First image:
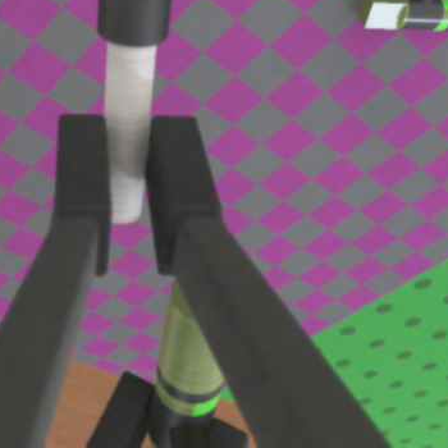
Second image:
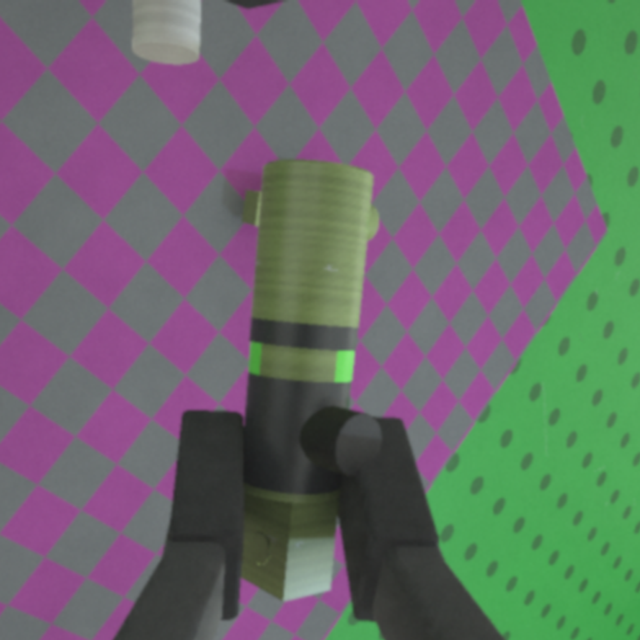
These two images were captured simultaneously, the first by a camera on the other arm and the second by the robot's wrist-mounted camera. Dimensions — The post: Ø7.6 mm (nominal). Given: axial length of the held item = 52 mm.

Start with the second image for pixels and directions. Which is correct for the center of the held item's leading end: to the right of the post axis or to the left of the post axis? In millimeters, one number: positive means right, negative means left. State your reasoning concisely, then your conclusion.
Leading end at (318, 170), post at (166, 53)
Gap along the axis ≈ 11.6 mm
Pushed straight on, it lands at (324, 69)
Its miss has a component of 158.7 px right
Scale that way ≈ 8.57 px/mm
Offset = 158.7 / 8.57 = 18.5 mm
So: 18.5

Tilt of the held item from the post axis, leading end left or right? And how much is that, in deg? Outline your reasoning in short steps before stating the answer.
Leading end at (318, 170)
50 mm back along its center line: (282, 564)
If it were straight, that would be at (296, 565)
The difference has a component of 13.7 px left
At about 7.62 px/mm, that's 13.7 / 7.62 = 1.8 mm
Its tail end leans asin(1.8 / 50) = 2° that way, so its leading end points right
So: right, 2 degrees

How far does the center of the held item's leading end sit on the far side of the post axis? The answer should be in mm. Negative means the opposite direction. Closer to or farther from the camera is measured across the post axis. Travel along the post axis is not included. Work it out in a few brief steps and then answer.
The second image: leading end at (318, 170), post at (166, 53)
The first image: leading end at (207, 295), post at (120, 210)
Let g be the gap along the axis, d the offset away from the second image's camera, and s the offset to the right in the second image
s ≈ 18.5 mm
In the second image it looks 10.9 mm out along the axis: 0.96 g + 0.28 d - 0.03 s = 10.9
In the first image it looks 14.1 mm out along the axis: 0.8 g - 0.53 d + 0.29 s = 14.1
Solving: g = 11.6 mm, d = 1.1 mm
So: 1.1
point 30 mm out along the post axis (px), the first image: (112, 327)
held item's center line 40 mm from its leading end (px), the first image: (177, 431)
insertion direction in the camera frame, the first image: [0.07, -0.88, -0.48]
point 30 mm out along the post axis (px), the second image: (158, 314)
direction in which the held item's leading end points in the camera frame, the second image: [0.09, -0.99, -0.14]
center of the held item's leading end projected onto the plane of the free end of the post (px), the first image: (215, 245)

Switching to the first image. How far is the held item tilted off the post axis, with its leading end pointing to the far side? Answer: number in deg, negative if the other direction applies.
-1

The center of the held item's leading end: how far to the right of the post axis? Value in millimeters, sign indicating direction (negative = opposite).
17.4
